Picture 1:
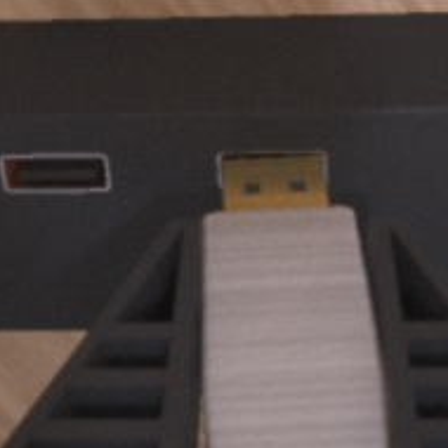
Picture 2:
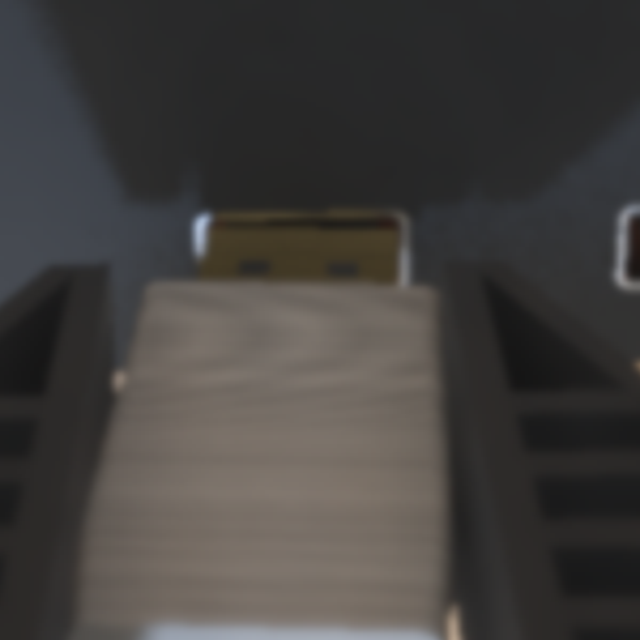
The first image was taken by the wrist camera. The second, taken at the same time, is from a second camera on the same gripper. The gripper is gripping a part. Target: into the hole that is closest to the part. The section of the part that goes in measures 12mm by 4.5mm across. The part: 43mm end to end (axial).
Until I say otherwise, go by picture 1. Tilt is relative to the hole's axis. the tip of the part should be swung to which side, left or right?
right
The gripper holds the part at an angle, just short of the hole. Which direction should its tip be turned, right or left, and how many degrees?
Right, 3.6 degrees
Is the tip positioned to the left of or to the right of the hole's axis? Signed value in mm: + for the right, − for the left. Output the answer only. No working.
0.0
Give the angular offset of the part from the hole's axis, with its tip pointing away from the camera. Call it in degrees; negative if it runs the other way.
+0.3
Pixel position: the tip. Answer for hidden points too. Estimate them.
(272, 171)
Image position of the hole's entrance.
(272, 169)
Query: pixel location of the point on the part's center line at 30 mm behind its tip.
(290, 373)
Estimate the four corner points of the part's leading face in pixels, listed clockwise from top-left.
(222, 159), (321, 154), (321, 183), (223, 188)
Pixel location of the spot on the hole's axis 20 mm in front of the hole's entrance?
(271, 293)
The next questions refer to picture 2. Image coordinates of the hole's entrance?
(302, 253)
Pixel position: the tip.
(302, 259)
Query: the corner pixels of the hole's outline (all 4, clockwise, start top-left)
(201, 219), (402, 215), (401, 287), (204, 291)
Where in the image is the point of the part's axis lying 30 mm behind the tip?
(273, 539)
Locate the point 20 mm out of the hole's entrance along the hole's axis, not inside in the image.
(308, 420)
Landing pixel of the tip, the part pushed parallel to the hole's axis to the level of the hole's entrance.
(302, 255)
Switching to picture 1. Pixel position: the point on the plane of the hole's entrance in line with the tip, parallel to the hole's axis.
(272, 168)
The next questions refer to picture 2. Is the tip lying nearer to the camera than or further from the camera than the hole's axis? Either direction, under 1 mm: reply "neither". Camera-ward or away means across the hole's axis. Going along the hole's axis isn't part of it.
neither
